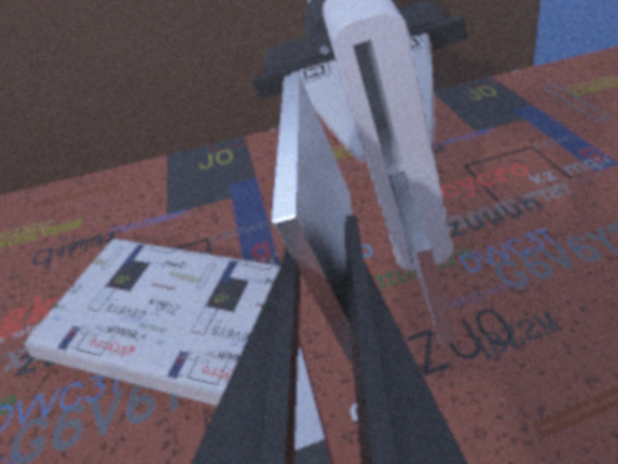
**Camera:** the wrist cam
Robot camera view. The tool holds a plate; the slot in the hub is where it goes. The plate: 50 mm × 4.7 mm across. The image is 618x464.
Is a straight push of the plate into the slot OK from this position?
Not yet. Swing the plate's tail end 4° right, pivoting on its leading end. Roll it 3° clockwise, as seen from its tail end. Move the plate 21.5 mm right. Then guide it straight in.
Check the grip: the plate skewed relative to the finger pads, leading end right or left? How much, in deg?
1° left
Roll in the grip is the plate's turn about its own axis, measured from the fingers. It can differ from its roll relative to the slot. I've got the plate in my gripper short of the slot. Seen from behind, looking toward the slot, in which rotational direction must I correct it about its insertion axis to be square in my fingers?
Clockwise
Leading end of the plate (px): (319, 138)
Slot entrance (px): (379, 108)
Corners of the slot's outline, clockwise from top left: (352, 45), (371, 39), (402, 163), (386, 168)
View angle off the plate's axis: 37°
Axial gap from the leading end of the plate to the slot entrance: 7.0 mm
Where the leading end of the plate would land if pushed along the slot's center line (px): (317, 126)
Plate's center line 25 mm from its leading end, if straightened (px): (328, 193)
